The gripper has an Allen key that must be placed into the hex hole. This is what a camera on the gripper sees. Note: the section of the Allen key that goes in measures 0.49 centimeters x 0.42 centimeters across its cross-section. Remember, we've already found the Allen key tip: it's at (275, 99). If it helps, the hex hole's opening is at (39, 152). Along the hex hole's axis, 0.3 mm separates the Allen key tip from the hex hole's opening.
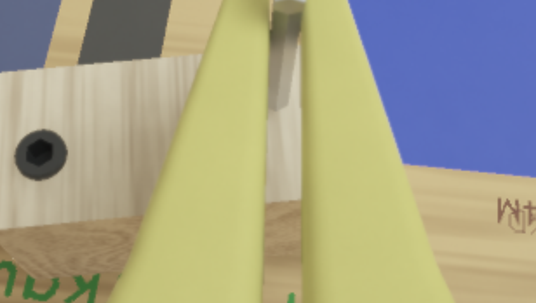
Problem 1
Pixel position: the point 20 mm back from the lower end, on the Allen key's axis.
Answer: (282, 47)

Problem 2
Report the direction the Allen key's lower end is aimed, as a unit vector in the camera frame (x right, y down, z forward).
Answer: [-0.06, 0.52, 0.85]

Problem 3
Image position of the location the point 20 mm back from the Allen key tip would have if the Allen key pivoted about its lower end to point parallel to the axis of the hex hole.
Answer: (274, 47)

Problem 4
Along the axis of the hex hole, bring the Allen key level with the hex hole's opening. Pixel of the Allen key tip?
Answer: (275, 99)
